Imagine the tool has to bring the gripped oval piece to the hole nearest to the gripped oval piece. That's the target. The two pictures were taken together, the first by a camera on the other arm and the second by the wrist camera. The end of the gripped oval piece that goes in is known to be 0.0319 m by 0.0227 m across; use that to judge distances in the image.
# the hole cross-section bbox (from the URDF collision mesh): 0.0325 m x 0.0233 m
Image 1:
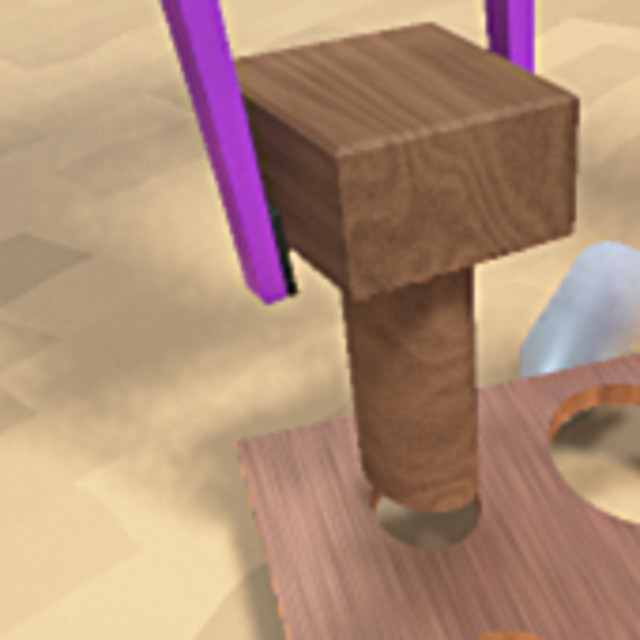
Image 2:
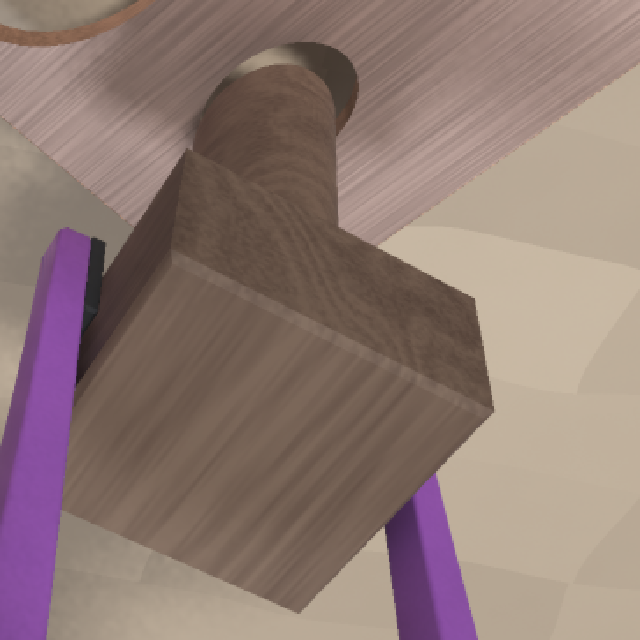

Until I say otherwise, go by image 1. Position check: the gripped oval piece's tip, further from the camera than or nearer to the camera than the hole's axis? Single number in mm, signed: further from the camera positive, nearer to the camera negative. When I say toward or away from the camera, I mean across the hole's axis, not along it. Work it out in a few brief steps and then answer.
Image 1: tip at (419, 469), hole at (425, 501)
Image 2: tip at (262, 139), hole at (277, 111)
Let g be the gap along the axis, d the offset away from image 1's camera, and s the offset to the right in image 1
s ≈ -0.4 mm
In image 1 it looks 6.8 mm out along the axis: 0.78 g + 0.62 d = 6.8
In image 2 it looks -2.8 mm across the axis (right is positive): -0.86 d - 0.5 s = -2.8
Solving: g = 5.9 mm, d = 3.5 mm
Answer: 3.5
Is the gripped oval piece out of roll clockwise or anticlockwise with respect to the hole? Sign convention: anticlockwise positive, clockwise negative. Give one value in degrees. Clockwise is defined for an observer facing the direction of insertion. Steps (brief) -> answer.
Across its tip, its midline runs from (373, 487) to (463, 452)
Matched to the hole, that would run from (368, 479) to (469, 460)
So it's rolled about 17° anticlockwise
Answer: 17
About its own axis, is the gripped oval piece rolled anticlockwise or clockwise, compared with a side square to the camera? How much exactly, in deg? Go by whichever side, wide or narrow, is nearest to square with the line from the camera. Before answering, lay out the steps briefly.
Across its tip, its midline runs from (373, 487) to (463, 452)
Square to the camera, that would run from (366, 472) to (471, 466)
So it's rolled about 29° anticlockwise
Answer: 29° anticlockwise
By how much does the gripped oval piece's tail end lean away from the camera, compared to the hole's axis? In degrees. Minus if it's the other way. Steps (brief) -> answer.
If it were straight, the gripped oval piece would be seen about 53° from end-on
It's seen about 54° from end-on
Its tail end leans 54 - 53 = 1° further from the camera, so its tip points nearer to the camera
Answer: 1
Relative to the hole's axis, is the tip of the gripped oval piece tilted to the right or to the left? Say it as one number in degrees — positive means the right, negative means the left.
-3
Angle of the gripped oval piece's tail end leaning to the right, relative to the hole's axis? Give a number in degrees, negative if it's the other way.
3
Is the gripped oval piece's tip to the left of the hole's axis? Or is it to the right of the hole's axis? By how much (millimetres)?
0.4 mm left
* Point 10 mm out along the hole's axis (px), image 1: (420, 463)
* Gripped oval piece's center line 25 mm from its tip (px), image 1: (411, 367)
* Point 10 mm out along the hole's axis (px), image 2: (278, 141)
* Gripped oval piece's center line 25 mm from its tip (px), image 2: (257, 217)
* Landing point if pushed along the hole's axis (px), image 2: (262, 122)
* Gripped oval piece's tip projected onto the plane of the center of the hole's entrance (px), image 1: (422, 491)
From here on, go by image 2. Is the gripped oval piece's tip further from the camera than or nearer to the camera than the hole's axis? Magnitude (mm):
2.2 mm further
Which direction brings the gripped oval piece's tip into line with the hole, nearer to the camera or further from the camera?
Nearer
